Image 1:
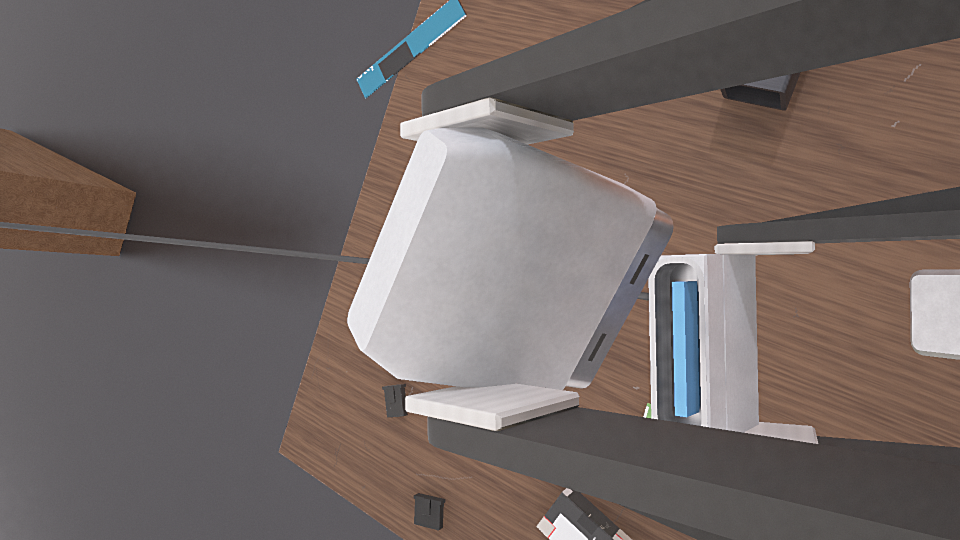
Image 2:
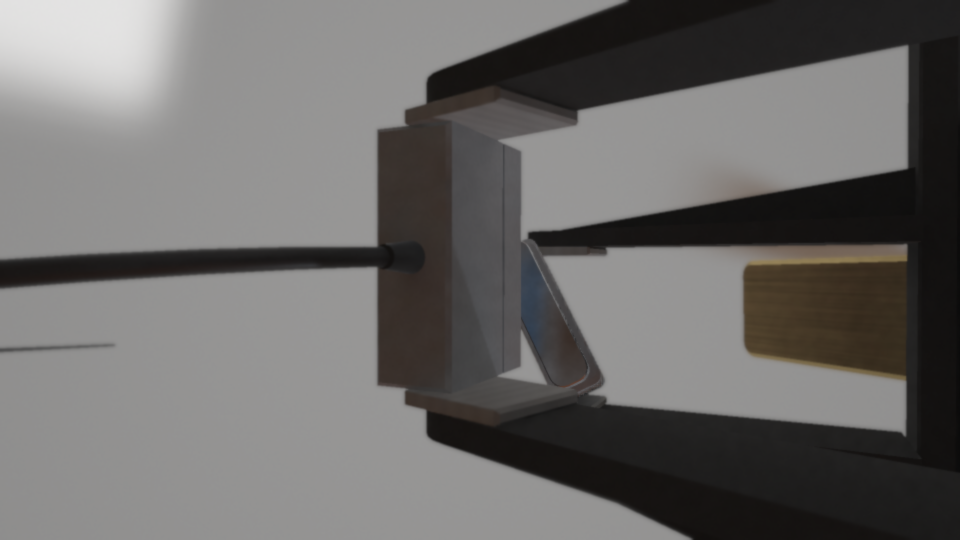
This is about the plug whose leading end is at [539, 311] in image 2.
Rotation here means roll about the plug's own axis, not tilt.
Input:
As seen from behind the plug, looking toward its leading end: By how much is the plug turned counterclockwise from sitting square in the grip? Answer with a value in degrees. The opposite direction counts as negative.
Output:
-28

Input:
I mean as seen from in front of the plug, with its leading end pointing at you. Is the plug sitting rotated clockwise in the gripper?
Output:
no

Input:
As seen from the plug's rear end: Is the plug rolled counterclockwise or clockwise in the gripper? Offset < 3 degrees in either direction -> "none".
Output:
clockwise

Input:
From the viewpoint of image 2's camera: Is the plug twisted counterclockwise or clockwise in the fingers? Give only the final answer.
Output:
counterclockwise
